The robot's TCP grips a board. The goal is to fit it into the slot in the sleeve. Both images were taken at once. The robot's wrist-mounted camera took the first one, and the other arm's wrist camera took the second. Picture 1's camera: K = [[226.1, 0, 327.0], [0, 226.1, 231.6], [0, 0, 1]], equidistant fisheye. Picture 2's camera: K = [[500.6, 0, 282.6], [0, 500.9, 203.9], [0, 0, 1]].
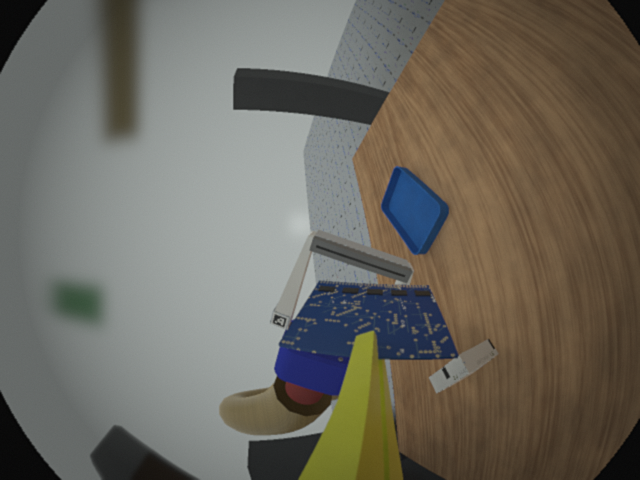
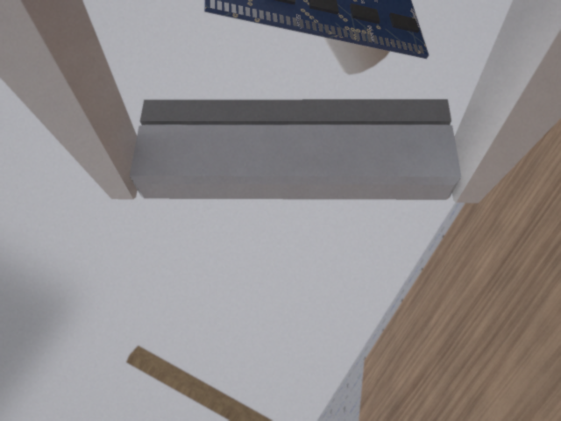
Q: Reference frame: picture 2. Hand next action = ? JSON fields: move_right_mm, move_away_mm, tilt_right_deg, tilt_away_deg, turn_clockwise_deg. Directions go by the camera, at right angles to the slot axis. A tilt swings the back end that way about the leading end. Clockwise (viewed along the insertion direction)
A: {"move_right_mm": -8.5, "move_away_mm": 0.5, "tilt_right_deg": 5, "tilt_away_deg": -3, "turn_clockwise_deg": 19}

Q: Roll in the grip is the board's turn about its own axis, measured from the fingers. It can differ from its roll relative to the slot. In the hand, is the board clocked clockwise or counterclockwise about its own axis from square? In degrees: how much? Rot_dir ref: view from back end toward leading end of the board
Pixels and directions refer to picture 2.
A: Clockwise, 25°

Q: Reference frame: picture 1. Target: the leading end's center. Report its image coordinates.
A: (373, 284)

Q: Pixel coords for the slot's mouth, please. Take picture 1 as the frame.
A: (361, 261)

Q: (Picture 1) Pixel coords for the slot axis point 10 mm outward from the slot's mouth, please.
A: (361, 267)

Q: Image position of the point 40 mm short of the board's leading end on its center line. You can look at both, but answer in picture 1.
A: (371, 319)

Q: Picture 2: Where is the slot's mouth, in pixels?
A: (294, 111)

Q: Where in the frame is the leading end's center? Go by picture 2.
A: (324, 35)

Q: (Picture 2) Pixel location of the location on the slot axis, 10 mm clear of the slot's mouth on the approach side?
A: (294, 83)

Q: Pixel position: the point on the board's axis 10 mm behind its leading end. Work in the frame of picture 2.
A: (320, 13)

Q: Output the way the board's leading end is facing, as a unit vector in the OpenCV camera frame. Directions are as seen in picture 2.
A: [0.07, 0.85, -0.52]

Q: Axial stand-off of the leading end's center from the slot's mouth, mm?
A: 27.5 mm

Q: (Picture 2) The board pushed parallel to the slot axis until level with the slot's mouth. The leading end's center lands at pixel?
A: (326, 109)

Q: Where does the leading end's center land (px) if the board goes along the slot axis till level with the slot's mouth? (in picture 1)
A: (372, 266)

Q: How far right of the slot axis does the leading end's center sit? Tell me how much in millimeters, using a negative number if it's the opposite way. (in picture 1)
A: 7.5

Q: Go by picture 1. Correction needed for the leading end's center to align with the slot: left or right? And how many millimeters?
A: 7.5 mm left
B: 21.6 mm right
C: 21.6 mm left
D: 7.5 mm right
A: A
